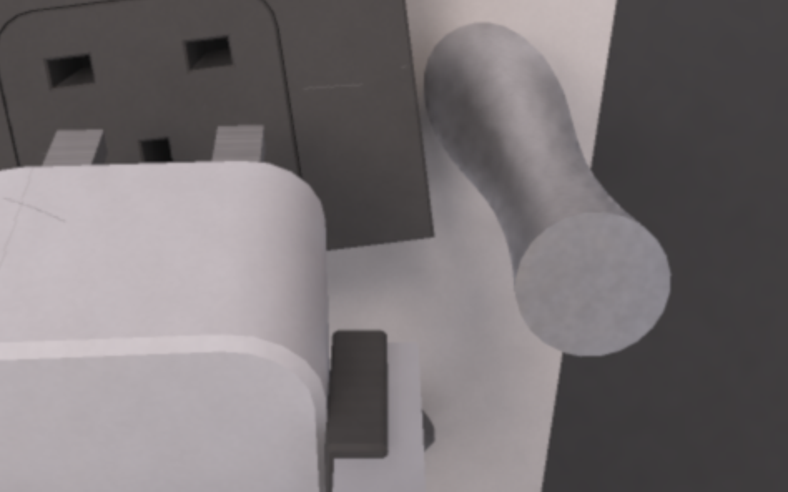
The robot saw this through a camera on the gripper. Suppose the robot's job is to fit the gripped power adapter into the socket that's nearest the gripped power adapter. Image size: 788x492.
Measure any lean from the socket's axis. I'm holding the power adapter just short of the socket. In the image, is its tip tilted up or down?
Up
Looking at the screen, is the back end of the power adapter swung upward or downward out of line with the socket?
downward
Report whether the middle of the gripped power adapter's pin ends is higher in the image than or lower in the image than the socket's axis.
Lower
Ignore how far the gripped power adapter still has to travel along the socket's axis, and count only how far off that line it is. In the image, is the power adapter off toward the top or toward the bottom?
Bottom
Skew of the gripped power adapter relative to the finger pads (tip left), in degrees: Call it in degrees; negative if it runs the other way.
3
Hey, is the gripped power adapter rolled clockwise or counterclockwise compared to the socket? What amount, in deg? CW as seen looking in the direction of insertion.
Clockwise, 7°
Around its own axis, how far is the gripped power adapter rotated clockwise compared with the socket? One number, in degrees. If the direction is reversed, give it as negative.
7
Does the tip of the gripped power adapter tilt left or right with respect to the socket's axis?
Left
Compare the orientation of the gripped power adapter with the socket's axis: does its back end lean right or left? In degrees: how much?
Right, 2°
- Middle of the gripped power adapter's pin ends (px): (170, 191)
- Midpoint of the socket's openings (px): (150, 121)
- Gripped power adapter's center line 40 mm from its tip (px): (120, 417)
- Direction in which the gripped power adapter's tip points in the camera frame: [-0.05, -0.52, 0.85]
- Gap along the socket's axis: 15.0 mm
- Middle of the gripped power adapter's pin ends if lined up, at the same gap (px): (126, 148)
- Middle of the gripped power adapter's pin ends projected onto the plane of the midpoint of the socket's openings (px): (190, 160)
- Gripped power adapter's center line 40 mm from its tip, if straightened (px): (91, 319)
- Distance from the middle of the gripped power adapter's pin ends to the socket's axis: 9.0 mm
